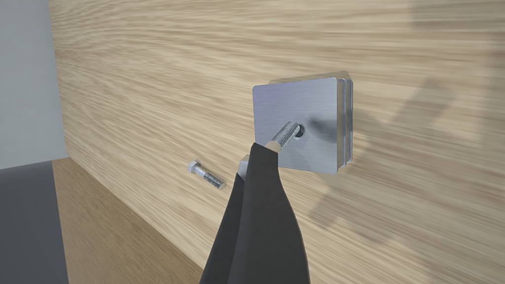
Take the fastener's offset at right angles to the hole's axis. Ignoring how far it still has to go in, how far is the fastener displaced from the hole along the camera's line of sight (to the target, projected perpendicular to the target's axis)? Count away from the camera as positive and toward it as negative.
-8.6 mm
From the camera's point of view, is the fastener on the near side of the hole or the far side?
The near side.
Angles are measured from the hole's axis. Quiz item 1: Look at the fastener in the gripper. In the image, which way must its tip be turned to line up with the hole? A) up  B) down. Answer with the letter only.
B
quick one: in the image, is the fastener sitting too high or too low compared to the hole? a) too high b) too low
a
